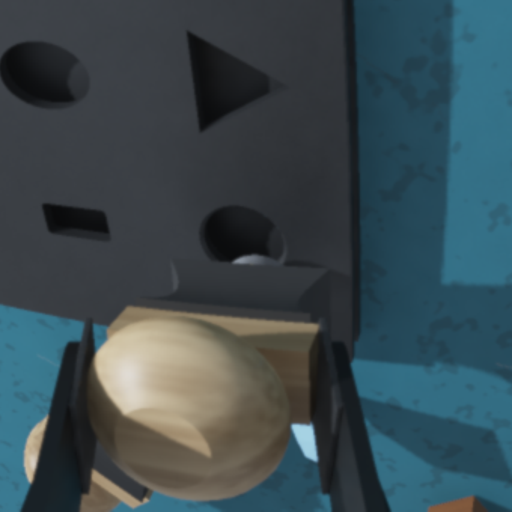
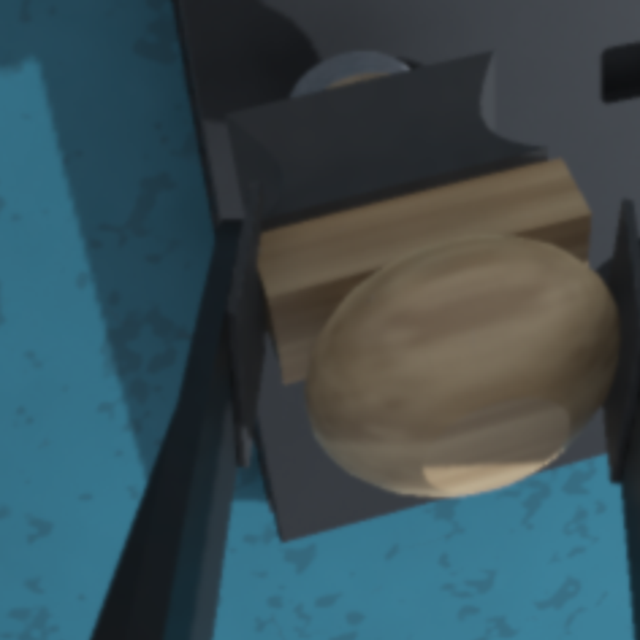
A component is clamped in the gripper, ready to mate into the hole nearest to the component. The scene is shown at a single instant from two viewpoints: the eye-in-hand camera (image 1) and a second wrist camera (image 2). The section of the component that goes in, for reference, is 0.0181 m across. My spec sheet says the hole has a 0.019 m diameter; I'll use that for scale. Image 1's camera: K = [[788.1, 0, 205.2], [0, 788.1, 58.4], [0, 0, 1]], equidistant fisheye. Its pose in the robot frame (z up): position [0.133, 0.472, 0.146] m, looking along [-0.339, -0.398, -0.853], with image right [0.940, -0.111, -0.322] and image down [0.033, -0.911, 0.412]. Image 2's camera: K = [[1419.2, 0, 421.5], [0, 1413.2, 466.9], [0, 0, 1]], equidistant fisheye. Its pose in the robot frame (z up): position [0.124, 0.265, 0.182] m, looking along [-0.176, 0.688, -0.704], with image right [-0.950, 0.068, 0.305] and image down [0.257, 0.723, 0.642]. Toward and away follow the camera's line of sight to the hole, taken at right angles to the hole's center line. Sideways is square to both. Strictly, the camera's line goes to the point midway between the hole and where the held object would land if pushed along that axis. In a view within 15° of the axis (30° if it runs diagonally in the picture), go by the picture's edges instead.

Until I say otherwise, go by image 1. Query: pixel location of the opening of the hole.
(242, 243)
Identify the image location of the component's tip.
(260, 290)
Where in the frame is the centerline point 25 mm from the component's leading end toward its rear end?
(226, 346)
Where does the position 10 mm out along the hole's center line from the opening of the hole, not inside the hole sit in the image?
(229, 270)
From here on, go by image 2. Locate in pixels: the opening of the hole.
(380, 122)
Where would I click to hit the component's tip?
(350, 101)
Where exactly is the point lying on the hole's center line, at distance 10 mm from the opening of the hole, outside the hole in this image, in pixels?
(401, 155)
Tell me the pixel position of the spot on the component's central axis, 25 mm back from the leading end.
(405, 229)
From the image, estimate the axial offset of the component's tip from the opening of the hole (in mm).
6
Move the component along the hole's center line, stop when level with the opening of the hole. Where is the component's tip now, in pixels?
(338, 81)
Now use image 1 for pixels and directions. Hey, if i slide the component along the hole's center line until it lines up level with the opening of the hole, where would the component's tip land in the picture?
(268, 272)
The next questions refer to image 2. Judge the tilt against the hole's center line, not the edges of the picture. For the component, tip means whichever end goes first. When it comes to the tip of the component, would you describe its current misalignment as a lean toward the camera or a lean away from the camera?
Toward
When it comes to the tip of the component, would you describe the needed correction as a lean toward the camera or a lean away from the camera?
Away
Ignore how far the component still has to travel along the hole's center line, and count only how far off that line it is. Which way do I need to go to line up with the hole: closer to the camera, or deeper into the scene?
Deeper into the scene.
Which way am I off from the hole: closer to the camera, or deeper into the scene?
Closer to the camera.
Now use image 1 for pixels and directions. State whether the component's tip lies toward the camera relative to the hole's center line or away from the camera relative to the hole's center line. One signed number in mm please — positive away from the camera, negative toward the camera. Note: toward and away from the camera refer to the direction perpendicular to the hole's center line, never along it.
5
